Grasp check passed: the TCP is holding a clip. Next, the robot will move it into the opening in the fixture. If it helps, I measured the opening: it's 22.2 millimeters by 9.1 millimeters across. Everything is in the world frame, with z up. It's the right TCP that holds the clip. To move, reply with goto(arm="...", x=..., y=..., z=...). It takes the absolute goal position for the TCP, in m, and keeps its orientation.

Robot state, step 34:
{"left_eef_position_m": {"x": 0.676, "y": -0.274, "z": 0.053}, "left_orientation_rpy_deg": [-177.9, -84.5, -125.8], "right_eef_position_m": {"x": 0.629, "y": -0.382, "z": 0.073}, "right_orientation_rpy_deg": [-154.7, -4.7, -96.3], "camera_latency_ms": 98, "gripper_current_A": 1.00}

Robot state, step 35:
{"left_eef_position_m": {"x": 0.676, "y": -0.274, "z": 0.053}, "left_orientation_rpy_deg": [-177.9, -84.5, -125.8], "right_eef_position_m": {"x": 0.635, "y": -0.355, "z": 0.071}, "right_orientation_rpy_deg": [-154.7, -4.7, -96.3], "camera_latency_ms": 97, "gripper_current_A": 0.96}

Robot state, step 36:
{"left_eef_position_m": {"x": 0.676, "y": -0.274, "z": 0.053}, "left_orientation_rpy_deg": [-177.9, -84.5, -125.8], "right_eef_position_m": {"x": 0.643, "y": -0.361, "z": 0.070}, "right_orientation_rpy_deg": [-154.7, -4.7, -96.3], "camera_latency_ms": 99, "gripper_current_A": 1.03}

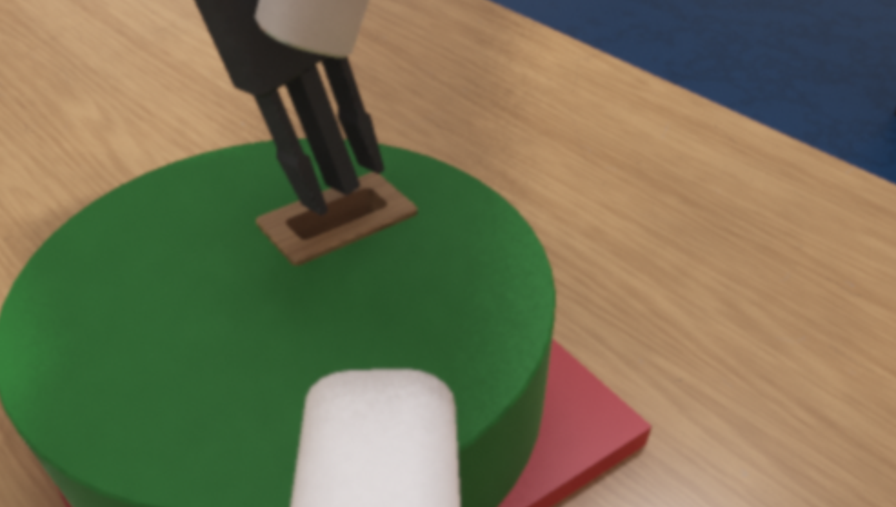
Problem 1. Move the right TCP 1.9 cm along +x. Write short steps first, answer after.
Now at {"x": 0.643, "y": -0.361, "z": 0.070}
Move by {"x": 0.019, "y": 0.000, "z": 0.000}
x: 0.643 + 0.019 = 0.662
y: -0.361 + 0.000 = -0.361
z: 0.070 + 0.000 = 0.070
=> goto(arm="right", x=0.662, y=-0.361, z=0.070)
